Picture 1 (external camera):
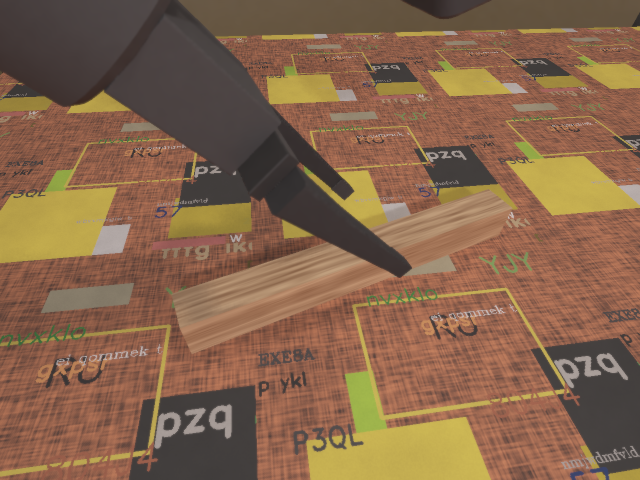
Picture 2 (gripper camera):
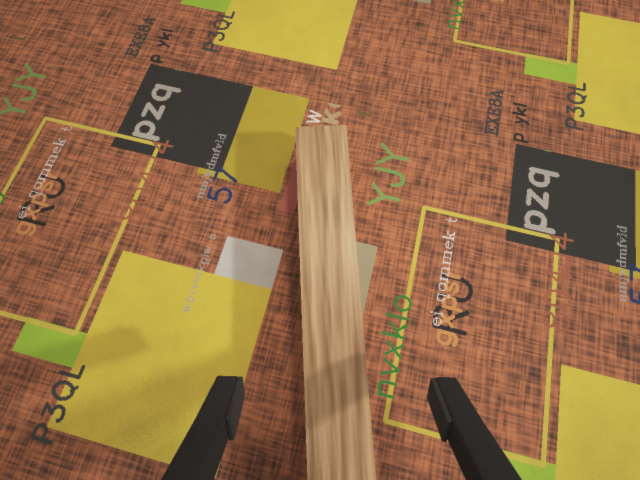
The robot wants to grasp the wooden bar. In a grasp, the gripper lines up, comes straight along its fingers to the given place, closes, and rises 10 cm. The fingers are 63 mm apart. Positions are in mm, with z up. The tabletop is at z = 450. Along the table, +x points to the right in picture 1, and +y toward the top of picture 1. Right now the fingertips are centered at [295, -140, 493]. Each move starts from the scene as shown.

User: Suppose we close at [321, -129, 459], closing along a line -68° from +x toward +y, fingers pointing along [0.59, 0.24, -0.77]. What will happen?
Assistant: It's held firmly, and lifts cleanly.

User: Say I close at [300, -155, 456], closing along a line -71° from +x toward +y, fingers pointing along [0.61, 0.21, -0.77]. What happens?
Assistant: It's held firmly, and lifts cleanly.

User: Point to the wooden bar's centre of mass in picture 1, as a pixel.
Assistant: [360, 260]

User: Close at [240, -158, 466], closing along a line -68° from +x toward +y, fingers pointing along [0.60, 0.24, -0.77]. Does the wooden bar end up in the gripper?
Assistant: Yes

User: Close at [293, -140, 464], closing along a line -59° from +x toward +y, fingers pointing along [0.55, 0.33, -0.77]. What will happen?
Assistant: It's held firmly, and lifts cleanly.

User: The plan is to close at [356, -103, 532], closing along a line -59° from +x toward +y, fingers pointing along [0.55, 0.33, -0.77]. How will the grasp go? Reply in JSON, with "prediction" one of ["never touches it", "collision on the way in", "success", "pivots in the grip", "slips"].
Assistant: {"prediction": "never touches it"}

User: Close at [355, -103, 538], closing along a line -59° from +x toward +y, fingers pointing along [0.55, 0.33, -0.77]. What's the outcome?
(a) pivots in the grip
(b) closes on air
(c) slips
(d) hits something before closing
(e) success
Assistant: b

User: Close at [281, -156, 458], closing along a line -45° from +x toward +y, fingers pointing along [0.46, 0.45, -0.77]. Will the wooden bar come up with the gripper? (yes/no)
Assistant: yes

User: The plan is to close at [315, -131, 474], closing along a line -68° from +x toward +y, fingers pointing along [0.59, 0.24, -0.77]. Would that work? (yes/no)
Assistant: yes

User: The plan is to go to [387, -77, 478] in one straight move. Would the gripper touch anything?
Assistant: No

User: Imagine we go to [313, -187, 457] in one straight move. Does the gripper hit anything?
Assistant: Yes.
